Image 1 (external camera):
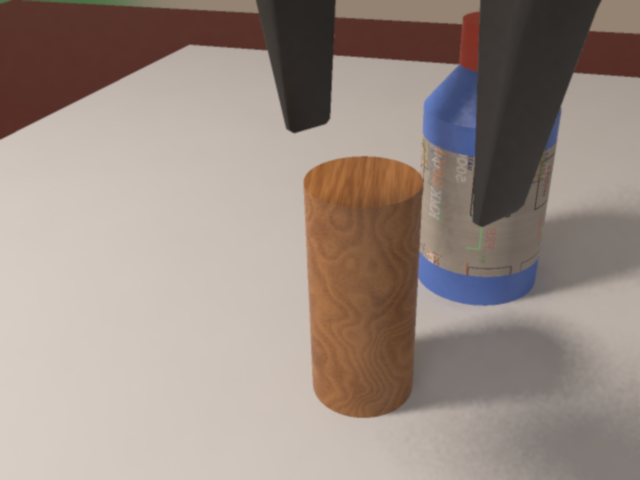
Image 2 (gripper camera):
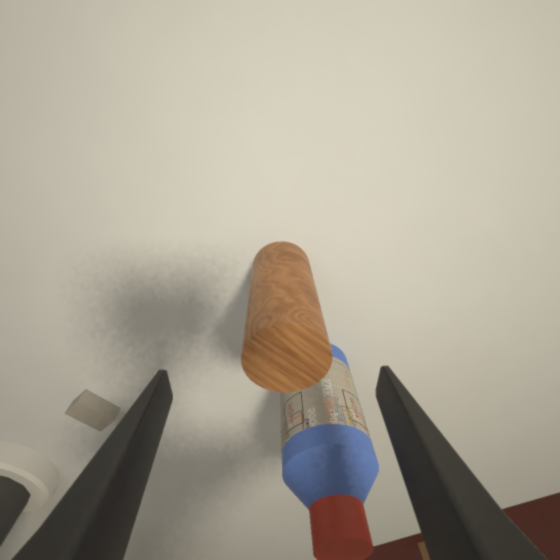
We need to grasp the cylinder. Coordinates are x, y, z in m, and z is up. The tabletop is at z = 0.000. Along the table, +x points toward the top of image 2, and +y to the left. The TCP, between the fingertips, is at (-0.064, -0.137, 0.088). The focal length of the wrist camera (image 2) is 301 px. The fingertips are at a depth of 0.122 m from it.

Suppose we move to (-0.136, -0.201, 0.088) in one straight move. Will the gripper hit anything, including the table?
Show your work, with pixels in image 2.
Path of the gripper's tip: (274, 381) to (396, 476)
Height above the table: 0.088 m to 0.088 m
After 0.085 m, a finger hits the bottle at (301, 477).
Answer: Yes
